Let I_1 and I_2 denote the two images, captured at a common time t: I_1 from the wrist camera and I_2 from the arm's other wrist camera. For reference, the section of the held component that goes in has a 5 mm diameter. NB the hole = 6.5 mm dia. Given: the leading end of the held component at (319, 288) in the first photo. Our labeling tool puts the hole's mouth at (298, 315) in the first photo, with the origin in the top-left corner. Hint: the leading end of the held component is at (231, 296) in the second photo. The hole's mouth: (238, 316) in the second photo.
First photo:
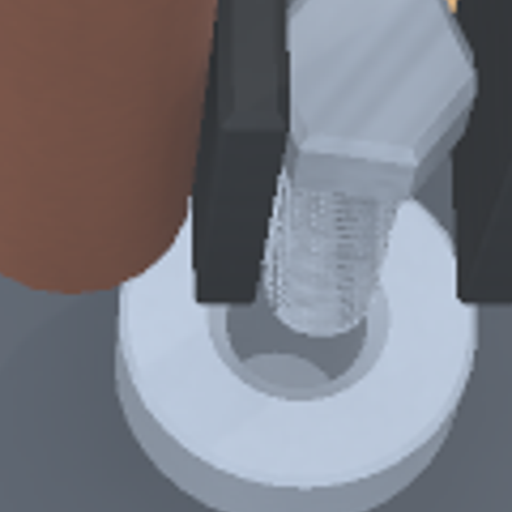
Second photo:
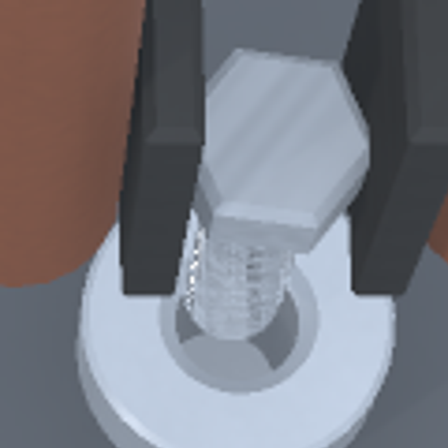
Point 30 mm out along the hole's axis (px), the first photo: (363, 10)
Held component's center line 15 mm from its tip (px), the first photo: (351, 145)
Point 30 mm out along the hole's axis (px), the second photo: (303, 97)
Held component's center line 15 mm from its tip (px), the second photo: (260, 194)
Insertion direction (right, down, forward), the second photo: [0.00, 0.27, 0.96]
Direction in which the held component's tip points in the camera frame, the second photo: [0.00, 0.27, 0.96]
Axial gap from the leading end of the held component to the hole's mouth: 3.3 mm
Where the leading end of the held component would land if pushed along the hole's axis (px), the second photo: (226, 316)
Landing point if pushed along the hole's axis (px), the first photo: (312, 315)

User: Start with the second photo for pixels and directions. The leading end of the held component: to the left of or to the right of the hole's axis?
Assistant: Left

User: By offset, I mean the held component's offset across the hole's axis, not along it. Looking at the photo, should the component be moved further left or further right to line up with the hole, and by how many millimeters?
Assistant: Further right, 0.6 mm
